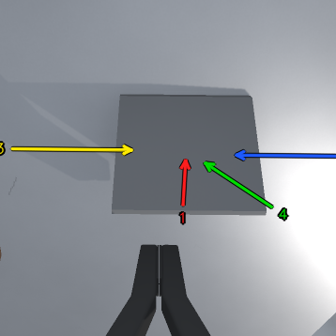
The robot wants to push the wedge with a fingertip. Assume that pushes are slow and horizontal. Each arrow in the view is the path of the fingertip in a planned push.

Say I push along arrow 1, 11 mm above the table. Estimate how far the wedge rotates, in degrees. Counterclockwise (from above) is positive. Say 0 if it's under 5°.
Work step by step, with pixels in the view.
The push goes from [183, 204] to [185, 160].
In the view, it goes mostly up.
The center of mass is at [185, 153].
The push's line passes through the center of mass.
Pushing up, through the center of mass, slides it with almost no turn.
Answer: 0
